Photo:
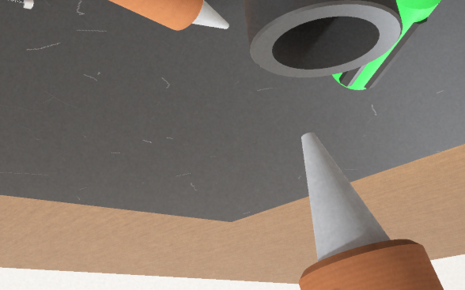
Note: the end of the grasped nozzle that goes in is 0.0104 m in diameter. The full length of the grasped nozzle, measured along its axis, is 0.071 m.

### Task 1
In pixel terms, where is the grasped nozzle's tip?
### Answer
(307, 135)

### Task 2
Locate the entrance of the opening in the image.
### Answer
(324, 45)

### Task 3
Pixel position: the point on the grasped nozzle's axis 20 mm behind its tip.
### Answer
(361, 270)

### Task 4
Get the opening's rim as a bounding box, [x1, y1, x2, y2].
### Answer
[272, 16, 379, 69]

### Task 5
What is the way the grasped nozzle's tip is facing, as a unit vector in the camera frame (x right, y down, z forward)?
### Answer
[-0.20, -0.81, 0.55]

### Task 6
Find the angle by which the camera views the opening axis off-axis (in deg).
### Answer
62°

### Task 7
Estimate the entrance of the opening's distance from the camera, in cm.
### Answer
8.7 cm

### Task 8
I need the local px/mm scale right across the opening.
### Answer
7.0

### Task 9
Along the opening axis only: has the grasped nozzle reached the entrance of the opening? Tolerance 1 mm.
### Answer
No

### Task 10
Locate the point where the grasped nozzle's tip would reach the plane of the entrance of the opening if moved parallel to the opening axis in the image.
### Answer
(296, 67)

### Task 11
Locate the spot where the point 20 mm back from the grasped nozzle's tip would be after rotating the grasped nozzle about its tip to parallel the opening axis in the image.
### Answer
(332, 276)

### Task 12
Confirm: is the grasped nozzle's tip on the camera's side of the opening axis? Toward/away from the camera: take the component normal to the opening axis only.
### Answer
No

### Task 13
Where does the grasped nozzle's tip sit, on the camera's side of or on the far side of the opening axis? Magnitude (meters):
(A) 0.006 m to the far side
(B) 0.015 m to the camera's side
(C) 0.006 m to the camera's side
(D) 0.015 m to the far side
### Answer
A

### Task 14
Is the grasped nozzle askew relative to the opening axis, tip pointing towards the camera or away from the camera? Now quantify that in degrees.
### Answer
Away, 2°

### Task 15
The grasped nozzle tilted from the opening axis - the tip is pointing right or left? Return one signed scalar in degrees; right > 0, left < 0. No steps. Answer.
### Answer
-11

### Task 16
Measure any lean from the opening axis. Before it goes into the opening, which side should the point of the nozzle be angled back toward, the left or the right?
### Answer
It should be angled back toward the right.

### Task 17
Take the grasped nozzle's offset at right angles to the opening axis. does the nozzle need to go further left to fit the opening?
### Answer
no
